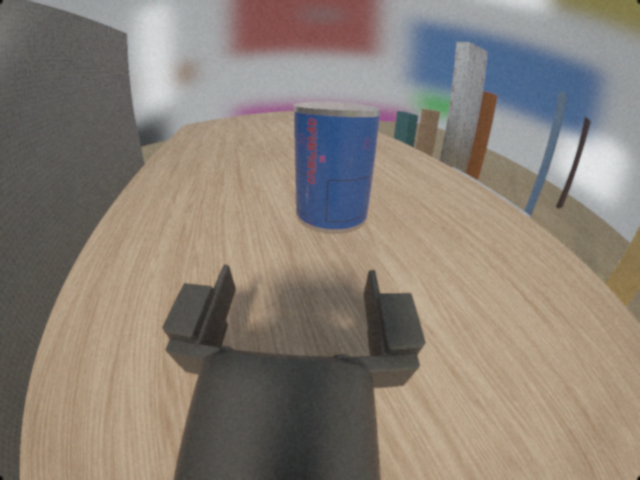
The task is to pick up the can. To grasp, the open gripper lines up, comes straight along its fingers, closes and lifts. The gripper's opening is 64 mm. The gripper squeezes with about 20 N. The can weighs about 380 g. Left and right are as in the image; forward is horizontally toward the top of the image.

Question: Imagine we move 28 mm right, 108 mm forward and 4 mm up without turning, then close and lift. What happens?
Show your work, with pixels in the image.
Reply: Open fingertips: (302, 180) and (379, 184)
Their height above the table: 50 mm
Way in: clear.
The fingers overlap it by 4 mm from their tips.
They only catch its edge, so the first finger pushes it aside.
Answer: A finger catches its edge, and pushes it aside.
